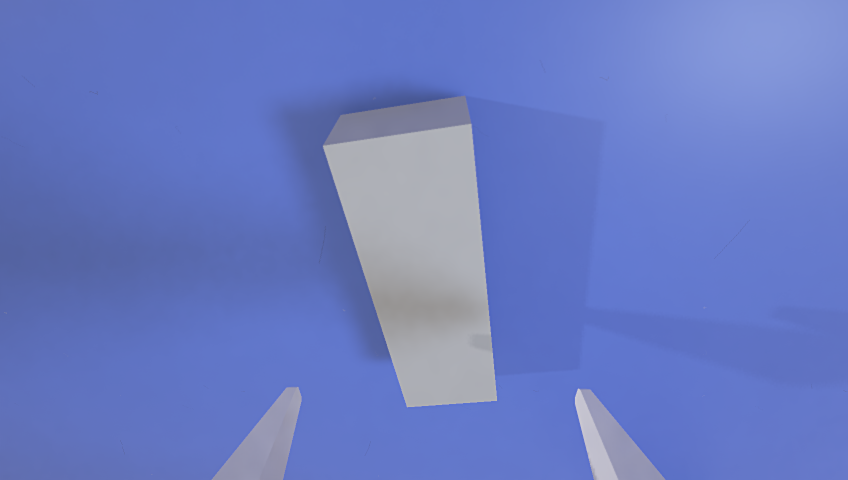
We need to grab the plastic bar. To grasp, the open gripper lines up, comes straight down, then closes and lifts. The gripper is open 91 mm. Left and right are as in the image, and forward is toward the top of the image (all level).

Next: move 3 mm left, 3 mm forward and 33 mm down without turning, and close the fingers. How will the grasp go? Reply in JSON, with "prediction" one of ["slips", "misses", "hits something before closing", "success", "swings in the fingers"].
{"prediction": "misses"}
